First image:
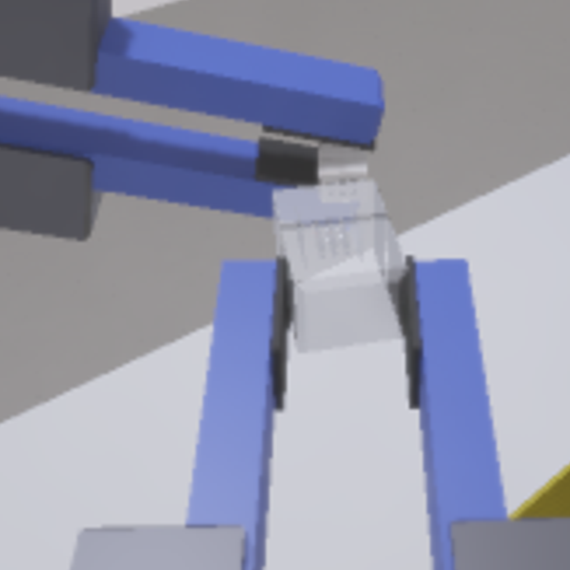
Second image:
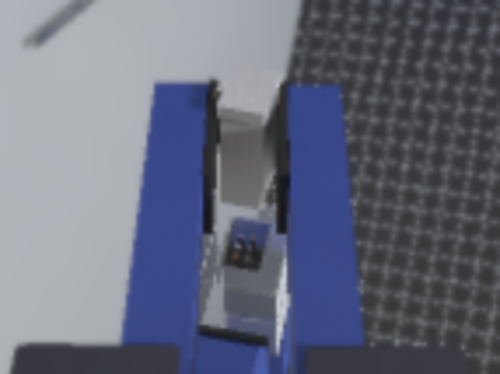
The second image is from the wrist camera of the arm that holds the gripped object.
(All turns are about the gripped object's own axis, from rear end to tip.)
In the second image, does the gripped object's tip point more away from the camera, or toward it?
away
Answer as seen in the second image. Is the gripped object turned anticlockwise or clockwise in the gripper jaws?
clockwise
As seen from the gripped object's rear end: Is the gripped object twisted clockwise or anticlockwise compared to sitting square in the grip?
clockwise
